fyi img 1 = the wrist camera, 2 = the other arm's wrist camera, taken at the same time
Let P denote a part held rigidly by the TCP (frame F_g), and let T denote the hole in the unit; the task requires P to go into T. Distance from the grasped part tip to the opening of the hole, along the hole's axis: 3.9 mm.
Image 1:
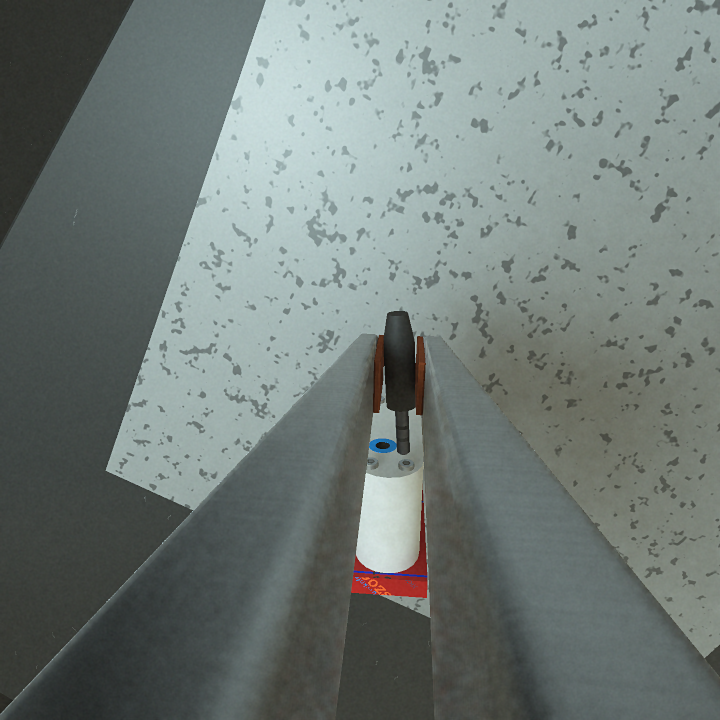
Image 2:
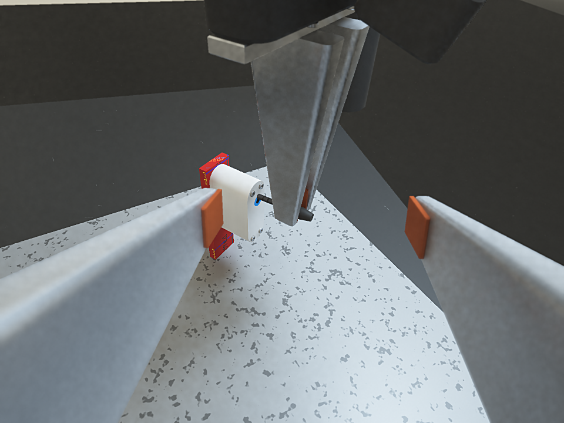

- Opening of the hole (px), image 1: [382, 445]
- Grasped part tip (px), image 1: [403, 452]
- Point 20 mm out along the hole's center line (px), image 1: [383, 382]
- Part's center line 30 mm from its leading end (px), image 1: [398, 346]
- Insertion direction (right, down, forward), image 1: [0.00, 0.94, 0.35]
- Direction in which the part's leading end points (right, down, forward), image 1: [0.07, 0.94, 0.34]
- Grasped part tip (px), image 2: [257, 195]
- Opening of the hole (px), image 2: [258, 200]
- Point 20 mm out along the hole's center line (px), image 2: [283, 212]
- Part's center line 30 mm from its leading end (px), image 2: [299, 212]
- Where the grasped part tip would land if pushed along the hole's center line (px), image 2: [252, 193]
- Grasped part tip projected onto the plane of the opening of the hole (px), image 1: [403, 465]
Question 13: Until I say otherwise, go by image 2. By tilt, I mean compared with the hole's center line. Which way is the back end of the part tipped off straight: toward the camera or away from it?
The back end is tipped away from the camera.
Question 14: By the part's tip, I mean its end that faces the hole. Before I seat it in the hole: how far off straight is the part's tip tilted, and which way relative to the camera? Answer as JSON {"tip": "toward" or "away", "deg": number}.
{"tip": "toward", "deg": 3}
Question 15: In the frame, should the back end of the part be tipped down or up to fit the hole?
down
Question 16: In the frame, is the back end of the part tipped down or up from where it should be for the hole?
up
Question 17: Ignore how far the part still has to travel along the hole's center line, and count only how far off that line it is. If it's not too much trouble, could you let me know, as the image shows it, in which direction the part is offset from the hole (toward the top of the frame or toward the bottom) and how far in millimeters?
Toward the top of the frame, 2.6 mm
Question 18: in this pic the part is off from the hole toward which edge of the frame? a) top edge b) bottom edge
a
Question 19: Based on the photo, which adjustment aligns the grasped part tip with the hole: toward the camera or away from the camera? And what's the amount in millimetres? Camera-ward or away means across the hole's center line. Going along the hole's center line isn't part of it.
Away, 11.3 mm
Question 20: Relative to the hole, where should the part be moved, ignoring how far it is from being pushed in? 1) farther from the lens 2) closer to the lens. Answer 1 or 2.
1
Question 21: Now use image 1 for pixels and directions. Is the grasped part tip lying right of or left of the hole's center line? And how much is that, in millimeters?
Right, 5.8 mm
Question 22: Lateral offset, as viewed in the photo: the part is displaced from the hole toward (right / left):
Right
